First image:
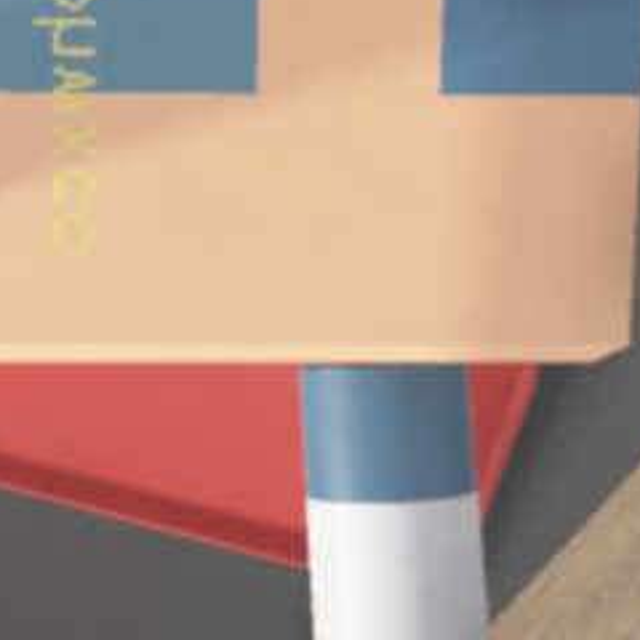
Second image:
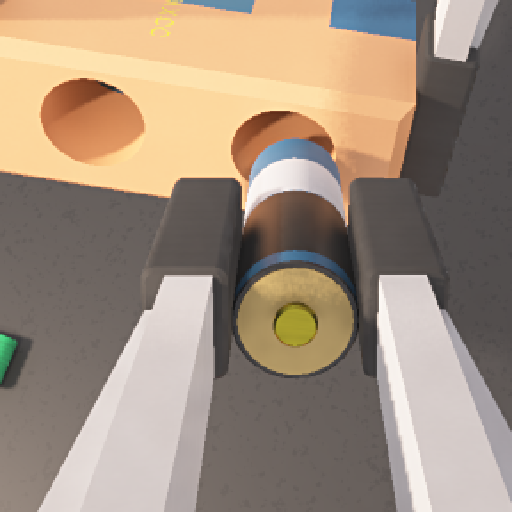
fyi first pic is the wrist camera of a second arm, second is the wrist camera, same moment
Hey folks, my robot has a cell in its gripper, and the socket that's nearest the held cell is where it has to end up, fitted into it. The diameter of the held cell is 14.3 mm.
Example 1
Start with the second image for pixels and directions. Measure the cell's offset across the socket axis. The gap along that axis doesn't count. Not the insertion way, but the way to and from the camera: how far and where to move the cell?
2 mm closer to the camera
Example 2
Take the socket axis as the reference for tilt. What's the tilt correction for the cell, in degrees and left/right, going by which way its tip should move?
3° right
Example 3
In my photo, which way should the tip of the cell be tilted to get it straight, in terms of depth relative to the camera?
Toward the camera
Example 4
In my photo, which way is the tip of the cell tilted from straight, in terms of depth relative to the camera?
Away from the camera
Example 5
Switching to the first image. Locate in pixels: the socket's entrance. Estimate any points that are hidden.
(356, 316)
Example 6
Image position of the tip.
(381, 359)
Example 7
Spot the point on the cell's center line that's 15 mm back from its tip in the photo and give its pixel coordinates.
(394, 542)
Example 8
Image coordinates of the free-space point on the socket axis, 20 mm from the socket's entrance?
(349, 538)
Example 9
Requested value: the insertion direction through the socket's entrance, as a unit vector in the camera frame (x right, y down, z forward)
[0.01, -0.99, -0.14]
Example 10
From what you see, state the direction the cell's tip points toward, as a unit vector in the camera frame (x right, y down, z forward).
[-0.05, -0.98, 0.21]
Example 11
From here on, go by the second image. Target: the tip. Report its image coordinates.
(294, 181)
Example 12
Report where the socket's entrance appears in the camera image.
(283, 154)
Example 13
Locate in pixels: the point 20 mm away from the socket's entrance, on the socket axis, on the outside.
(268, 236)
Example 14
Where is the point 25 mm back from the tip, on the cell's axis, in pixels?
(295, 239)
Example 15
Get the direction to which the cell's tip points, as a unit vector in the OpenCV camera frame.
[-0.04, -0.25, 0.97]
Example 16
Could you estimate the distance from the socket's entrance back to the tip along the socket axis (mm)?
4
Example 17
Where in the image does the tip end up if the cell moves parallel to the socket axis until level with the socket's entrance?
(297, 164)
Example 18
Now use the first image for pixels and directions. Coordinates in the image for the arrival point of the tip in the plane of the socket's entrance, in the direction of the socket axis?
(383, 310)
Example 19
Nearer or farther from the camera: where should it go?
nearer
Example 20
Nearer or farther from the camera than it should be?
farther
